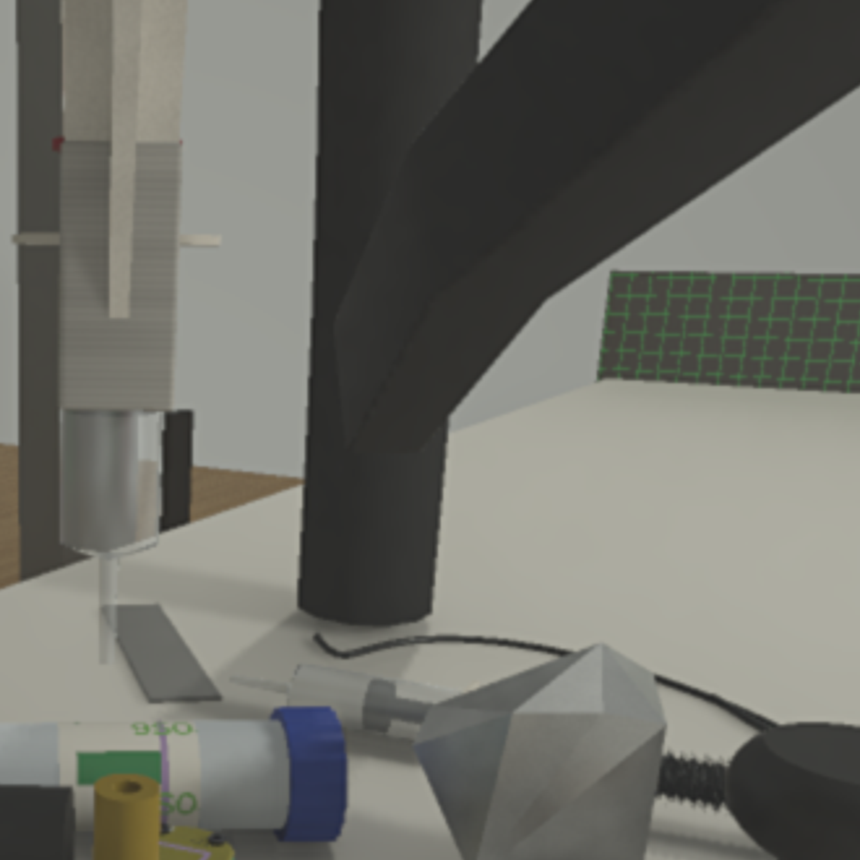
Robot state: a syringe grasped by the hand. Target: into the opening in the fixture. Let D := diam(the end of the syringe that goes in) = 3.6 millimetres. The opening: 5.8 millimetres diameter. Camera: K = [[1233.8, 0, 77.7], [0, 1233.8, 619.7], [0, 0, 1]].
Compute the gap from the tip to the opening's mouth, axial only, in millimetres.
26

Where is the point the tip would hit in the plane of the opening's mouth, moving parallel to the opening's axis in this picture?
(104, 789)

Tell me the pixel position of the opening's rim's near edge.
(127, 793)

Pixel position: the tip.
(106, 662)

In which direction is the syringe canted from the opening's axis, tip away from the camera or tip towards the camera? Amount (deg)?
1° towards

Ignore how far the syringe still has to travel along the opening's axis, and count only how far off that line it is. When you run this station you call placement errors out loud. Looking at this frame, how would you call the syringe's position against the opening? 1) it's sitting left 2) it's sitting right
1

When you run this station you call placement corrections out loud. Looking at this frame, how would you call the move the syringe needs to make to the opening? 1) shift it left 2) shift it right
2

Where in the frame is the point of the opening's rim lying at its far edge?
(127, 781)

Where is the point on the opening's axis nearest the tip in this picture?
(130, 661)

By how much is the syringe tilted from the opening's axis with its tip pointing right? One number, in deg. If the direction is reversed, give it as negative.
0

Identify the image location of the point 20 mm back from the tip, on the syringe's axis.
(108, 558)

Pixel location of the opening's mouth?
(127, 787)

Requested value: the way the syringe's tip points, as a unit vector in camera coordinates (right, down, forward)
[-0.01, 0.96, 0.28]
